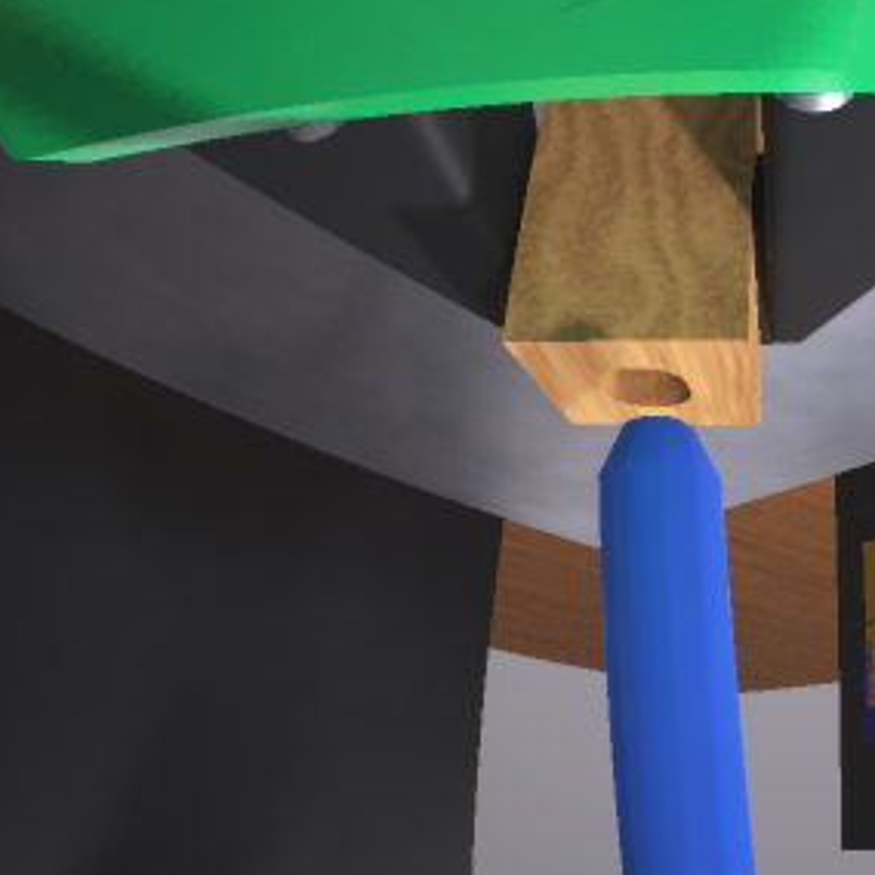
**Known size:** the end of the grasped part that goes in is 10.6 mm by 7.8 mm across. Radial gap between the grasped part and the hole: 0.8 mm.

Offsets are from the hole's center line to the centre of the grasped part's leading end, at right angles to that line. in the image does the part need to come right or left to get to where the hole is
left
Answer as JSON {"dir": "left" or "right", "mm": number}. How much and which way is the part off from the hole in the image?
{"dir": "right", "mm": 1}
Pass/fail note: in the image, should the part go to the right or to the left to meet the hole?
To the left
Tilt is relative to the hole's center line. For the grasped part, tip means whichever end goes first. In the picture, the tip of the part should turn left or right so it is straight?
right
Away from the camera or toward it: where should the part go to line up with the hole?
Away from it
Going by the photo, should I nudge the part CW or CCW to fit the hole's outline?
Nudge it 17.7° CW.
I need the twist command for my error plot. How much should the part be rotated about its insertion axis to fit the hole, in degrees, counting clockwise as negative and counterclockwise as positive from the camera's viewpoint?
-17.7°
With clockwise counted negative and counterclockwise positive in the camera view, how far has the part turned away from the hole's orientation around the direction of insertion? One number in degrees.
+17.7°
